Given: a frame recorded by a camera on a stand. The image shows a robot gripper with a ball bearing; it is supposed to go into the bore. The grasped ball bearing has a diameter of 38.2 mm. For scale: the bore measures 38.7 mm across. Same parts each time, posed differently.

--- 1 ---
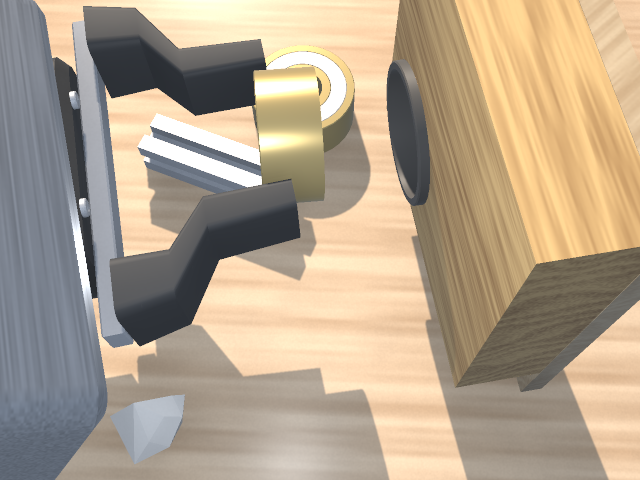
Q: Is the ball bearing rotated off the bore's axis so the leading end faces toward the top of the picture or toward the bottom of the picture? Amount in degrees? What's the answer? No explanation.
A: 4° down
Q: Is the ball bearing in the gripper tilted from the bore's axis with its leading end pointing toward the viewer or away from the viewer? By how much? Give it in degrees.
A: 1° toward

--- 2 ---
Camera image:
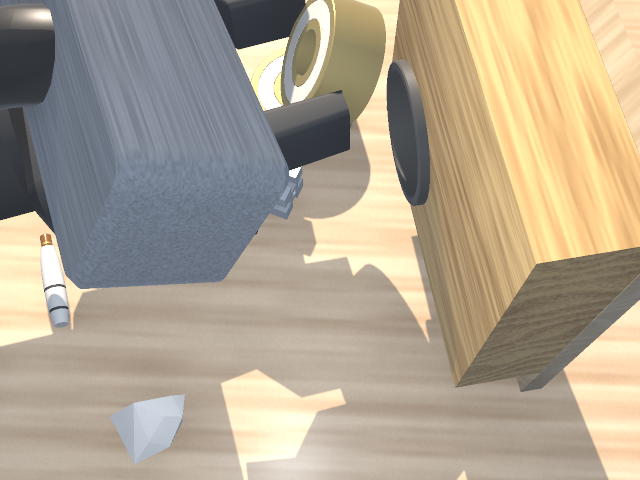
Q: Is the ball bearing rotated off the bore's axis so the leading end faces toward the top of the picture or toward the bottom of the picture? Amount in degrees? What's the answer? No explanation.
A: 21° down
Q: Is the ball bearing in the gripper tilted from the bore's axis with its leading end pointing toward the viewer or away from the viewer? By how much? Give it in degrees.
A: 19° away

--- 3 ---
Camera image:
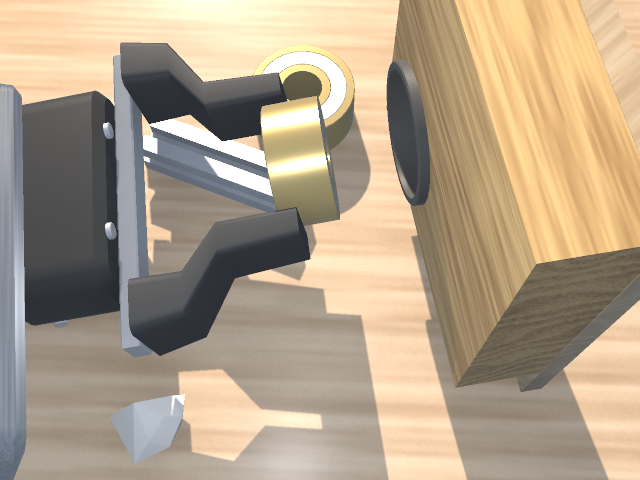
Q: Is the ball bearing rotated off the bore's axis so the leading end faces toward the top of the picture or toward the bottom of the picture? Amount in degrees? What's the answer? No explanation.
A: 2° up
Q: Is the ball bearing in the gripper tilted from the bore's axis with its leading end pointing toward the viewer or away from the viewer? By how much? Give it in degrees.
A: 7° toward

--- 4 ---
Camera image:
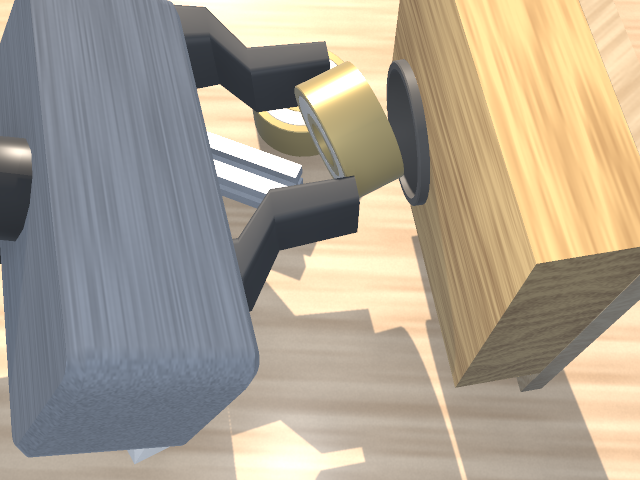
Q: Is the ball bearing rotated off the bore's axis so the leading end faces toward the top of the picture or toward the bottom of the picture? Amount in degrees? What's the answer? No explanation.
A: 18° up
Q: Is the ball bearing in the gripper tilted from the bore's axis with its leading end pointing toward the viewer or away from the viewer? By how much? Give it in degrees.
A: 3° away

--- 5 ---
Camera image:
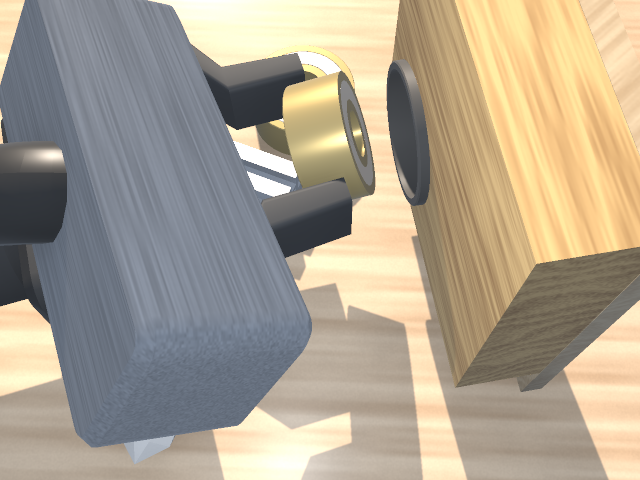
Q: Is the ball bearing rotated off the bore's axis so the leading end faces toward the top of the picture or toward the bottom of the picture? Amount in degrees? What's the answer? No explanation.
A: 6° up
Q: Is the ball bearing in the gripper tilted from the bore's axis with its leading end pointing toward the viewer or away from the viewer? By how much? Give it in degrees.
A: 17° toward

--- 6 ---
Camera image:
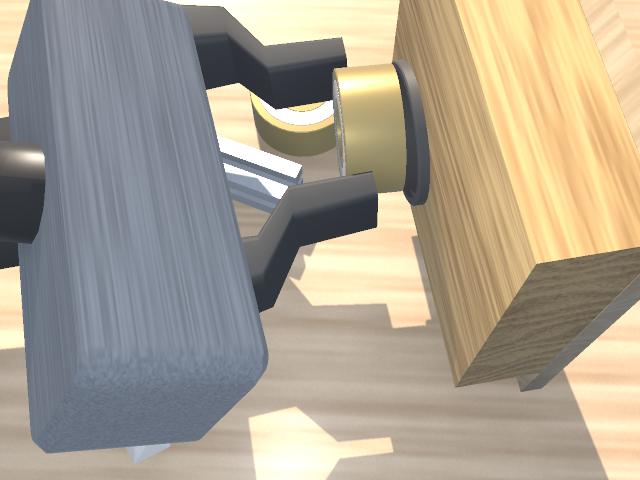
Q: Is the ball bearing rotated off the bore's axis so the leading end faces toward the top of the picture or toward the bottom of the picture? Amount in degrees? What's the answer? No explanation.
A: 3° down
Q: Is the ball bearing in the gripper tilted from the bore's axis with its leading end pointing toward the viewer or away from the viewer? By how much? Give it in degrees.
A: 2° toward
